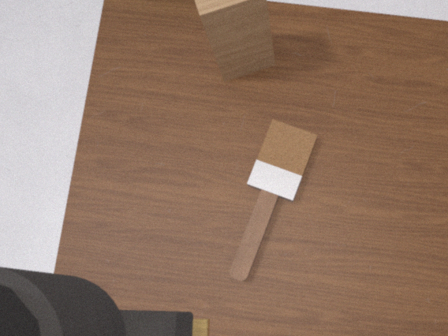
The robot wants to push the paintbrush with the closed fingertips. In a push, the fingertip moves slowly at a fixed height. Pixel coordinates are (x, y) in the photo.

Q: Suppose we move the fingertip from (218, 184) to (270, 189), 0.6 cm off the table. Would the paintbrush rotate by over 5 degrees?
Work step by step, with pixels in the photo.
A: In the photo, it goes mostly right.
The center of mass is at (272, 188).
The push's line passes through the center of mass.
Pushing right, through the center of mass, slides it with almost no turn.
Answer: No.
